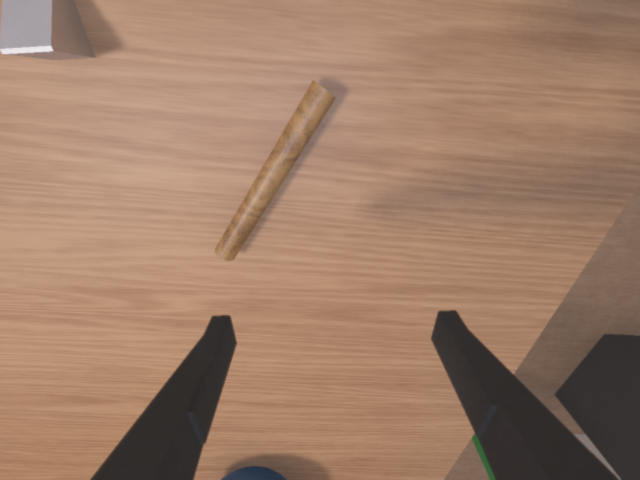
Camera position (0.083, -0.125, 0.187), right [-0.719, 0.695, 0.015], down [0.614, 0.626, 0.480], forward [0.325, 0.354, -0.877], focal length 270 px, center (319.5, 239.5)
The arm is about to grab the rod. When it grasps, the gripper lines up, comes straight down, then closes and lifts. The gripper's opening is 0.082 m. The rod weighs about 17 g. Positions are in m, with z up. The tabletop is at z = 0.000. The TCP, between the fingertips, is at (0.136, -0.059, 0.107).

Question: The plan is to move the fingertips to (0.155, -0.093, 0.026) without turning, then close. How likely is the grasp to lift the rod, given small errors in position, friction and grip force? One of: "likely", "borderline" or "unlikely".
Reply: unlikely
